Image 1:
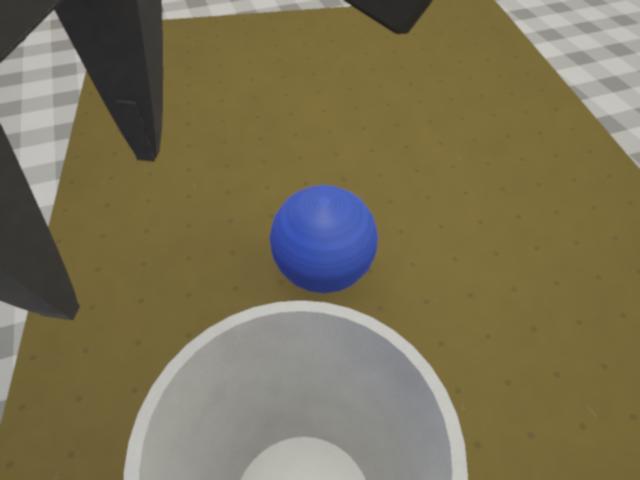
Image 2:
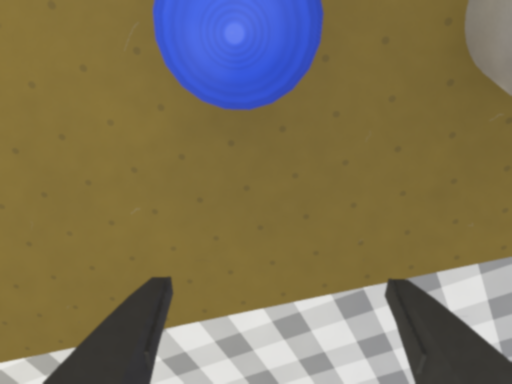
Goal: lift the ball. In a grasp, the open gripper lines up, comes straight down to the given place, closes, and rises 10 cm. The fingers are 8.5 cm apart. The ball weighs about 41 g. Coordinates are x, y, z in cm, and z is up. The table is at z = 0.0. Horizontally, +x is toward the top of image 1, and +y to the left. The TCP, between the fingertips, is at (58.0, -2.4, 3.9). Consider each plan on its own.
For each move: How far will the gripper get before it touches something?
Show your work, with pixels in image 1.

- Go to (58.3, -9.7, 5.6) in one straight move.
Path of the gripper's tip: (112, 224) to (274, 192)
Height above the table: 3.9 cm to 5.6 cm
Nothing is in the way.
Answer: All the way

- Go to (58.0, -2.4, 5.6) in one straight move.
Path of the gripper's tip: (112, 224) to (98, 196)
Height above the table: 3.9 cm to 5.6 cm
Nothing is in the way.
Answer: All the way

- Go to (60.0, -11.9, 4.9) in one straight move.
Path of the gripper's tip: (112, 224) to (325, 177)
Height above the table: 3.9 cm to 4.9 cm
Nothing is in the way.
Answer: All the way
